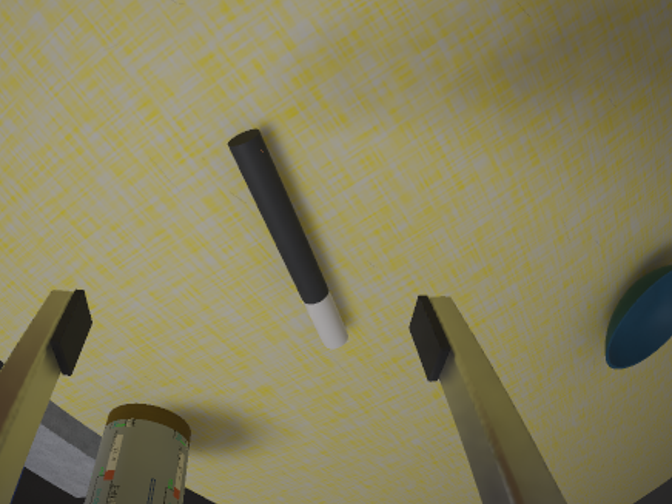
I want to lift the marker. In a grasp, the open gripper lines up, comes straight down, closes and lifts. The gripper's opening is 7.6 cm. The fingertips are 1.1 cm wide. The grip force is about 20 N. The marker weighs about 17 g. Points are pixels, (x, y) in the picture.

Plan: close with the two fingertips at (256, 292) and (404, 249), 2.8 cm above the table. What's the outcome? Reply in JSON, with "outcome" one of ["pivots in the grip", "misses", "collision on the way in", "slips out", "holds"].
{"outcome": "misses"}
